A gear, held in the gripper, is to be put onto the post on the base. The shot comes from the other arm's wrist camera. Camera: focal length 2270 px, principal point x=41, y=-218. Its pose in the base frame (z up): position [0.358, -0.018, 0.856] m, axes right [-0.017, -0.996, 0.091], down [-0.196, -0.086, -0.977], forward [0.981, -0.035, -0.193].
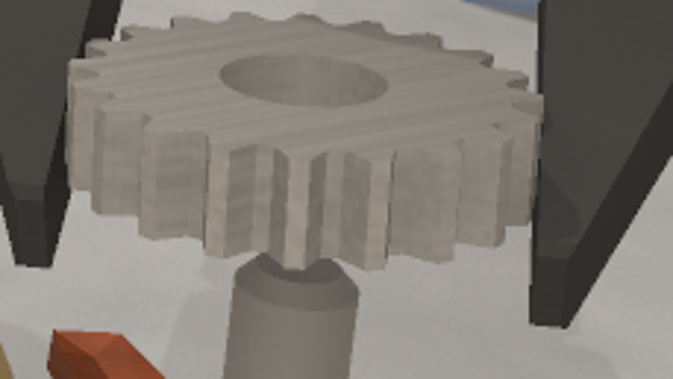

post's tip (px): x=298, y=265
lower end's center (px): x=297, y=178
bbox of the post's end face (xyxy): [255, 248, 342, 283]
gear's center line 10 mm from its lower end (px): x=303, y=81
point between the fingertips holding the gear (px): x=284, y=262
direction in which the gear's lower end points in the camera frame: [-0.04, 0.98, 0.18]
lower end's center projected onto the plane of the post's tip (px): x=284, y=289
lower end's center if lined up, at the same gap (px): x=312, y=157
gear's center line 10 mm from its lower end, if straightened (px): x=309, y=82
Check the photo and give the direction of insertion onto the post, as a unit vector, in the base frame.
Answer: [0.00, 0.00, -1.00]
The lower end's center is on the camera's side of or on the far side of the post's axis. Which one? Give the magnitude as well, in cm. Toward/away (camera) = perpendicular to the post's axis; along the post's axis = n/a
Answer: 0.65 cm to the camera's side
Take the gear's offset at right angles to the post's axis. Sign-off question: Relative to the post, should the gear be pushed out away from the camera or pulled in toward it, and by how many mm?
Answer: Out away from the camera, 6.5 mm
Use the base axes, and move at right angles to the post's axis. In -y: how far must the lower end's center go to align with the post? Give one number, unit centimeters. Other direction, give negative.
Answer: +0.23
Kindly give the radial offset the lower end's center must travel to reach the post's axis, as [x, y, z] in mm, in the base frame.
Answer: [6.2, -2.3, 0.0]
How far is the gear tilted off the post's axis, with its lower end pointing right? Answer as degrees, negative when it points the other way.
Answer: +3
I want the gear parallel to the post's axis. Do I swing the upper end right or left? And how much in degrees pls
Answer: 3° right
